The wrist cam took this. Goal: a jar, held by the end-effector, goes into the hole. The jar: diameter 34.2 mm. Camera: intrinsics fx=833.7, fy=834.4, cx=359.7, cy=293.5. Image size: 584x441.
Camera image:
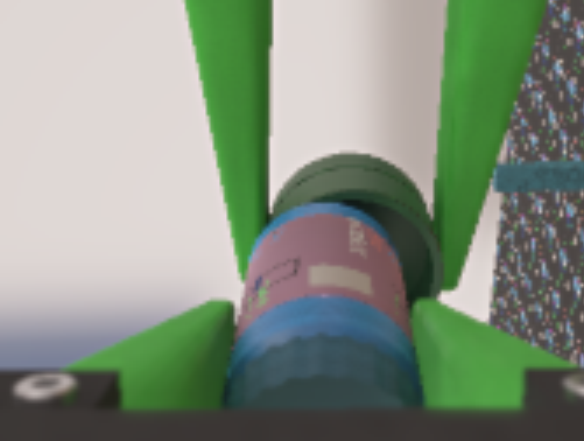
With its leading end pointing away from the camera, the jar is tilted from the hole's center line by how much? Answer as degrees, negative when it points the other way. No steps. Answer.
-0.5
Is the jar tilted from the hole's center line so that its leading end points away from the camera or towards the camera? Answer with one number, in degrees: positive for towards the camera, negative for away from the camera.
0.5
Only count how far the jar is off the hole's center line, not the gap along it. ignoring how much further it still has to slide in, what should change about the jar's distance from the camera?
make it farther
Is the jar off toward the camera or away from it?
toward
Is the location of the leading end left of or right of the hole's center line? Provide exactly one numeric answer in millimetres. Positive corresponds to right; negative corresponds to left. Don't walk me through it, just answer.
-6.4
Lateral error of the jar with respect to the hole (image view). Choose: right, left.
Left
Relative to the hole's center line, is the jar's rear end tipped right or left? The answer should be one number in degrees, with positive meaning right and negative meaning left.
-0.1
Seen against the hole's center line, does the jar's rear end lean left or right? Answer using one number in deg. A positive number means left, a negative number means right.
0.1
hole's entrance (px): [352, 276]
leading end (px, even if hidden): [324, 270]
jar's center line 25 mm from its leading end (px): [324, 321]
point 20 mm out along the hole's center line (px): [355, 316]
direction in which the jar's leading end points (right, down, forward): [-0.04, -0.44, 0.90]
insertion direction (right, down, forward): [-0.04, -0.44, 0.90]
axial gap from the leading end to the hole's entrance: 0.3 mm
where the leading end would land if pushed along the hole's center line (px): [324, 269]
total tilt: 0.5 deg
